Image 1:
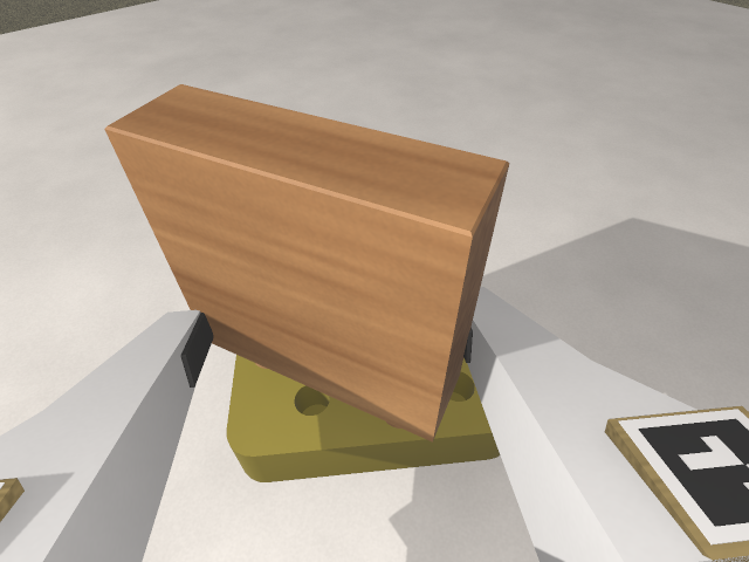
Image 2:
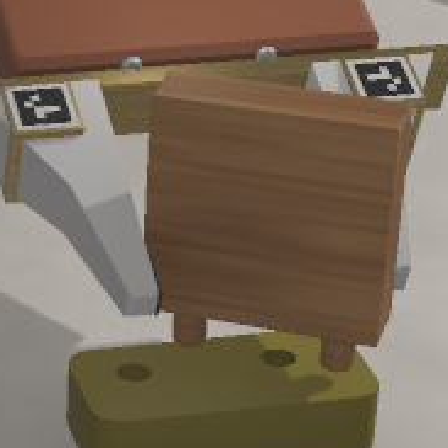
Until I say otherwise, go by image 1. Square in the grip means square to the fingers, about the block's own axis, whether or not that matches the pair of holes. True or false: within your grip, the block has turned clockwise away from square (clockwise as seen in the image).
True
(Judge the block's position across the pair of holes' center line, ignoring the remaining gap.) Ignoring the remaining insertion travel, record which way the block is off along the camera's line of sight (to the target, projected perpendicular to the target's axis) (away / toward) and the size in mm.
Away, 1.9 mm
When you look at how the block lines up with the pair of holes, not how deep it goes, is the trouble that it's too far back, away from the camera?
Yes
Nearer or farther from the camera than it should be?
farther
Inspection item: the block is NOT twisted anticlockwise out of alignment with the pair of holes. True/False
True
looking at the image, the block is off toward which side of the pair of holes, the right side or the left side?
the left side
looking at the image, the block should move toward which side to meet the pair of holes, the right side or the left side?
the right side
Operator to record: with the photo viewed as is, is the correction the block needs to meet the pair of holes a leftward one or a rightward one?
Rightward
